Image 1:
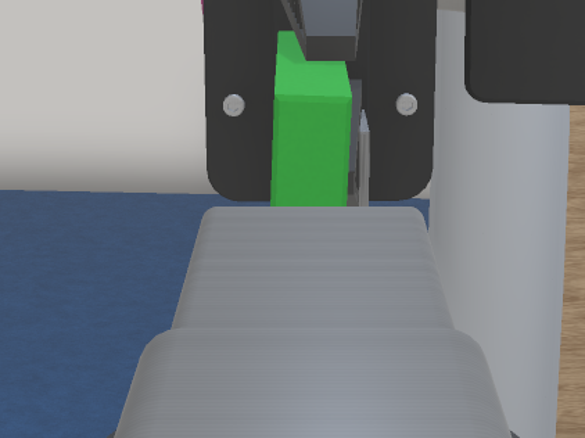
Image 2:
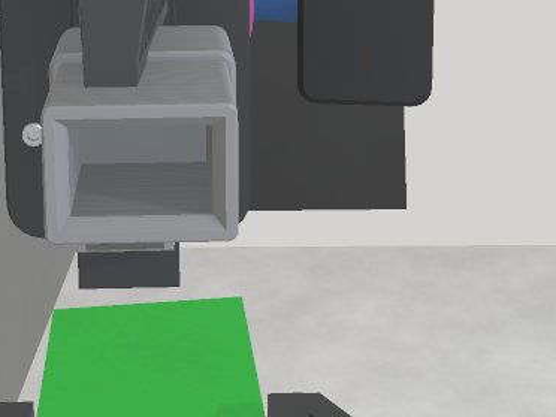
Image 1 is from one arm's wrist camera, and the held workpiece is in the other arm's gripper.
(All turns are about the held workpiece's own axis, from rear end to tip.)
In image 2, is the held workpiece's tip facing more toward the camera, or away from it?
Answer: away

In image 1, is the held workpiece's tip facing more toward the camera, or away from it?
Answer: toward

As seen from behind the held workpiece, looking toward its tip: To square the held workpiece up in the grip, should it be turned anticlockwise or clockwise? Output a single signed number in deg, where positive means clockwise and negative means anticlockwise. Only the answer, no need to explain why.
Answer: 2
